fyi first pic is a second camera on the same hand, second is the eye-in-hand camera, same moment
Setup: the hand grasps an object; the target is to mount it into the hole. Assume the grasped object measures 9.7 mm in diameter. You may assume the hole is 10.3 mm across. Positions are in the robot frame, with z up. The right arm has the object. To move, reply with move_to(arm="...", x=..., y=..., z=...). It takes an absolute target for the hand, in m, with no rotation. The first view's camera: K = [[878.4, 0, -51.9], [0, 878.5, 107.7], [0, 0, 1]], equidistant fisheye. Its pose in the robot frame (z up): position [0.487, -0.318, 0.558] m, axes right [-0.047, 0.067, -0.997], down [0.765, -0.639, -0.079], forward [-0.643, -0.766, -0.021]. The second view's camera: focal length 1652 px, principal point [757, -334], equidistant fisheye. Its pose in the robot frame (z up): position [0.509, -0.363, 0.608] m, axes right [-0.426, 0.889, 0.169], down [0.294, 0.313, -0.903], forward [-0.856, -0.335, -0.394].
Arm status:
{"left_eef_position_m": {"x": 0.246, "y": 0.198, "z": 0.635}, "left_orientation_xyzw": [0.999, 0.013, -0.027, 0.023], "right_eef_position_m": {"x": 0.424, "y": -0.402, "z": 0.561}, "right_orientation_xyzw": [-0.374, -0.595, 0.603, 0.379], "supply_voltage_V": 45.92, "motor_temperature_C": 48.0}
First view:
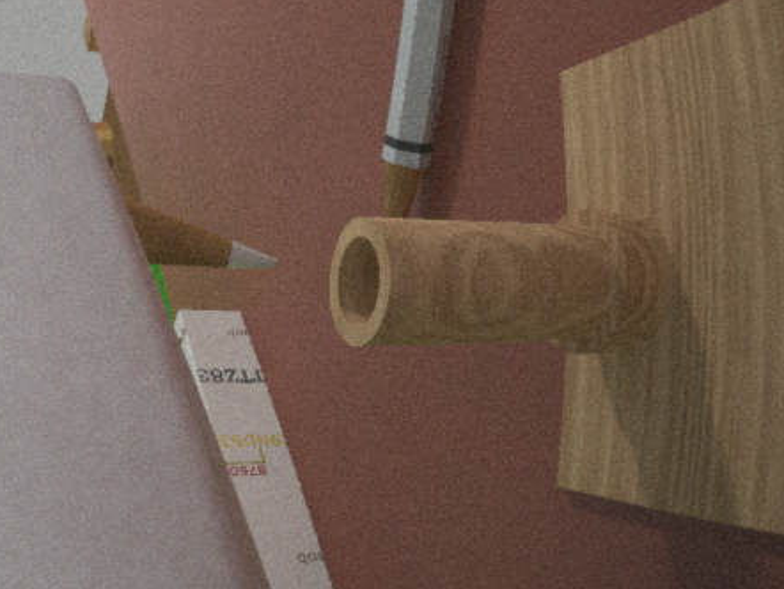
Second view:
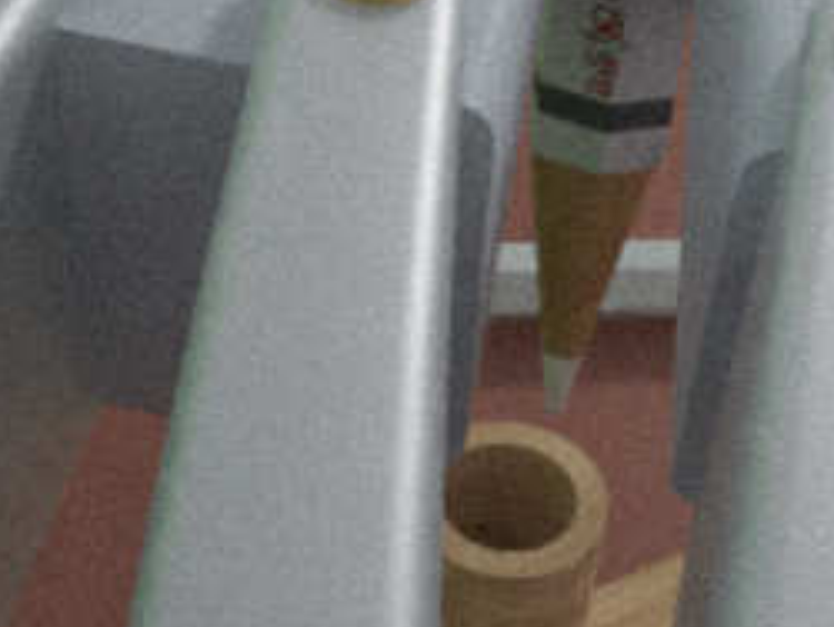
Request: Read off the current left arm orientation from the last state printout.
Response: [0.999, 0.013, -0.027, 0.023]
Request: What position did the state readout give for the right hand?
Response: {"x": 0.424, "y": -0.402, "z": 0.561}
